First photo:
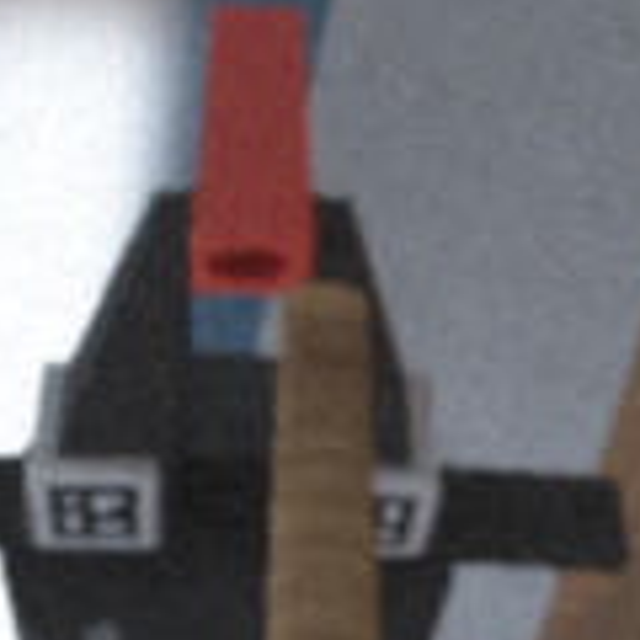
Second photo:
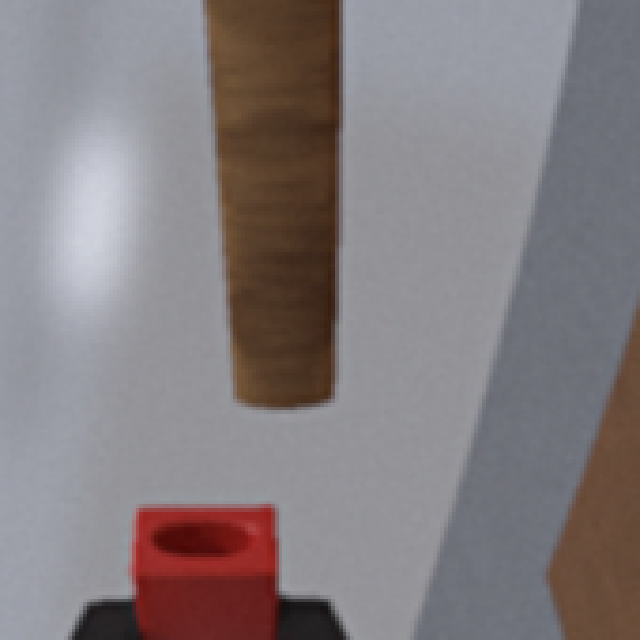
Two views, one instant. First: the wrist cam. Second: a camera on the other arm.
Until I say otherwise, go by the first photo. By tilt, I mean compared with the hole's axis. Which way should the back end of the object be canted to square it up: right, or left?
It should be canted right.
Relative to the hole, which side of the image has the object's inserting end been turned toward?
Right
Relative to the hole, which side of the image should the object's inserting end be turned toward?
Left
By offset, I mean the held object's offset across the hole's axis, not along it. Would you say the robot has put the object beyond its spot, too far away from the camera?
No
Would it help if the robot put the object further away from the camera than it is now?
Yes
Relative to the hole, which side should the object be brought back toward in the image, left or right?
Left
